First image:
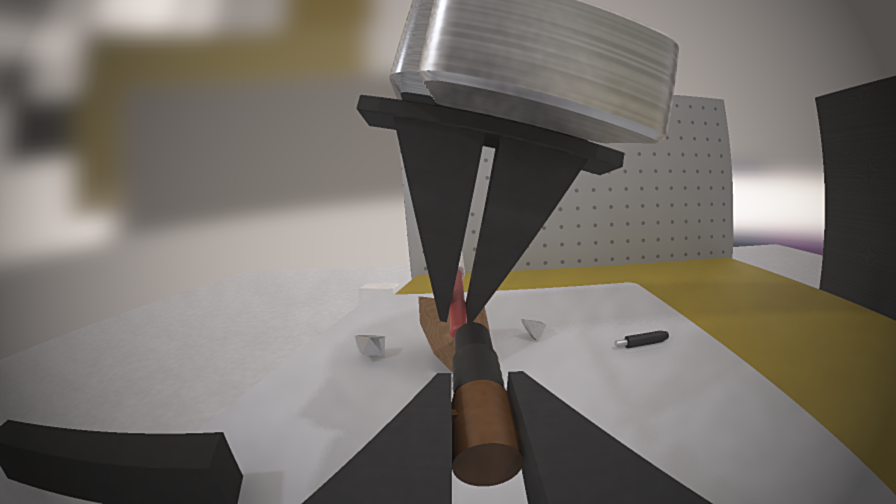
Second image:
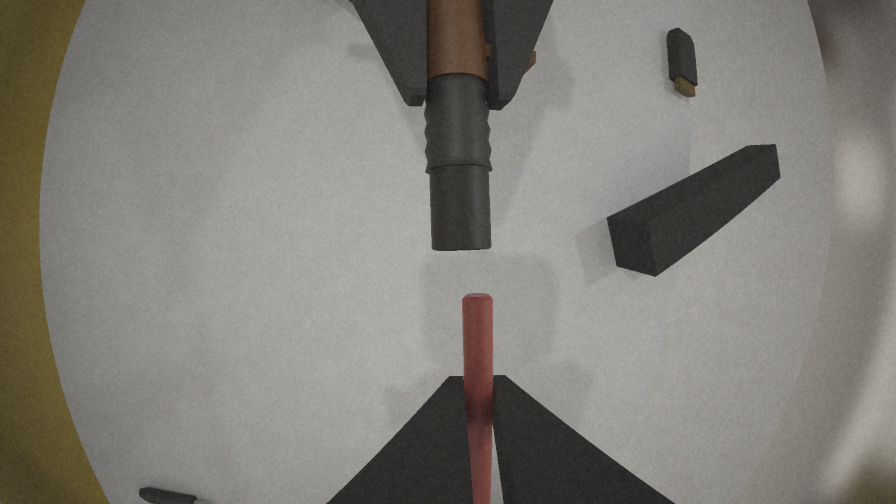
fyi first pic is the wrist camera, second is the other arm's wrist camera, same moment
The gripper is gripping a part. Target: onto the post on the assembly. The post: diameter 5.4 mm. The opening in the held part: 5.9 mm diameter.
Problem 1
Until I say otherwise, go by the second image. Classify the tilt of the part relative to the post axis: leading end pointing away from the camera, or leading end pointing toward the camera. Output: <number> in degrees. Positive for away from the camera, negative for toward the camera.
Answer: 0
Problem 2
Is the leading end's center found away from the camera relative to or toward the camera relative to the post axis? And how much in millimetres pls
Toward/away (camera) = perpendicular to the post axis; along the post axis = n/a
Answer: toward, 4.0 mm
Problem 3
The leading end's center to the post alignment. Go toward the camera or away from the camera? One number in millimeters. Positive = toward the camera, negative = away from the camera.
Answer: -4.0
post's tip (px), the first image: (459, 334)
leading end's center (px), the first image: (472, 337)
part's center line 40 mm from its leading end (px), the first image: (485, 447)
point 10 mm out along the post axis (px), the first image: (460, 351)
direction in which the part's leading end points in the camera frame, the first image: [0.00, -0.25, 0.97]
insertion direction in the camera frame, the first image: [0.00, -0.25, 0.97]
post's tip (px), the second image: (477, 294)
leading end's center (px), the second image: (461, 249)
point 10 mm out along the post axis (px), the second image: (475, 237)
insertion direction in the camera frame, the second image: [0.03, 1.00, 0.05]
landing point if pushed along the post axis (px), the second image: (463, 299)
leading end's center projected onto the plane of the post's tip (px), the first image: (470, 324)
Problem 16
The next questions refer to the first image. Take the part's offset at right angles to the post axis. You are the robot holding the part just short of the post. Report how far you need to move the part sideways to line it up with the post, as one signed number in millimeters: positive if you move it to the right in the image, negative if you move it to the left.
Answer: -3.6 mm
